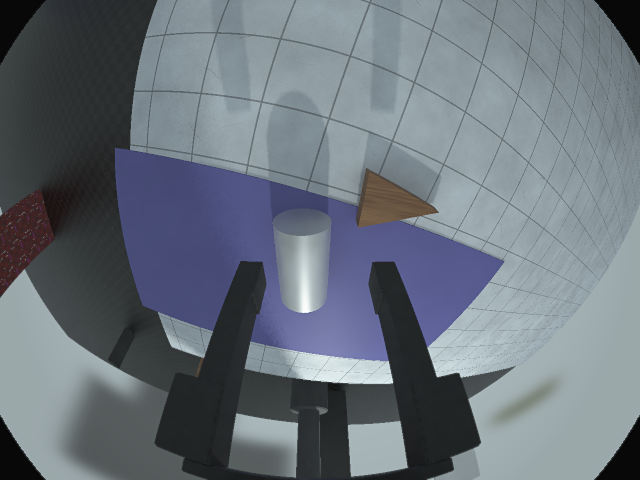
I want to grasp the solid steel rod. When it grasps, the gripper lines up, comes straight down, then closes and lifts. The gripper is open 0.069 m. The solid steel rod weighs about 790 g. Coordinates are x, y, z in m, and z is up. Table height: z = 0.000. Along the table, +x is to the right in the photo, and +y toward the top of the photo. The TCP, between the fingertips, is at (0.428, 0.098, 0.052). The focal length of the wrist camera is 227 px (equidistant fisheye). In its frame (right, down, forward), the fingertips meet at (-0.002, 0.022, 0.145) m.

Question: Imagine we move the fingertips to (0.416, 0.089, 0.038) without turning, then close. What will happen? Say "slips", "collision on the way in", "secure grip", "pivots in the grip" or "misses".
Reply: slips

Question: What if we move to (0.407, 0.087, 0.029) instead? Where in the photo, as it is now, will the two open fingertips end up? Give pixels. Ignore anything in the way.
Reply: (247, 264) and (336, 265)

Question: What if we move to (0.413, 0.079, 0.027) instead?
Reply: (255, 271) and (342, 271)

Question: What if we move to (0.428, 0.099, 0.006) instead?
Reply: (275, 235) and (359, 235)

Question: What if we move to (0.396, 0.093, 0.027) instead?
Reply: (233, 256) and (321, 257)
